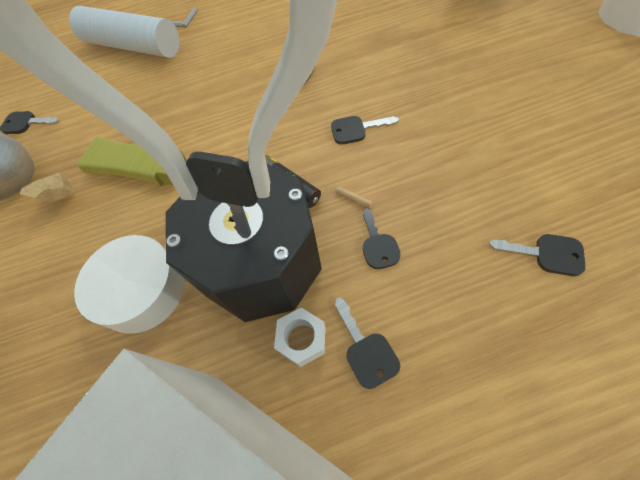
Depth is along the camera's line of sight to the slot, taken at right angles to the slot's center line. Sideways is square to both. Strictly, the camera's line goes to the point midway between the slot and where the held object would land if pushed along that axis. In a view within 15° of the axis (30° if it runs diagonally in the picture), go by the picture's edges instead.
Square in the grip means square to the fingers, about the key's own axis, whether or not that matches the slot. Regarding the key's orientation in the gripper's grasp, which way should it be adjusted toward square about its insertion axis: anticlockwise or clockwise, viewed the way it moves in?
Anticlockwise

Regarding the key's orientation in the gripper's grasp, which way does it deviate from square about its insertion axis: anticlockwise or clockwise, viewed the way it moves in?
Clockwise

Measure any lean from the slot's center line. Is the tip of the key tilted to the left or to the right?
The tip is tilted to the left.

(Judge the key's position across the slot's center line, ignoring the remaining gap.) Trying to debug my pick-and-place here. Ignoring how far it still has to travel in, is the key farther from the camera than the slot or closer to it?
Closer
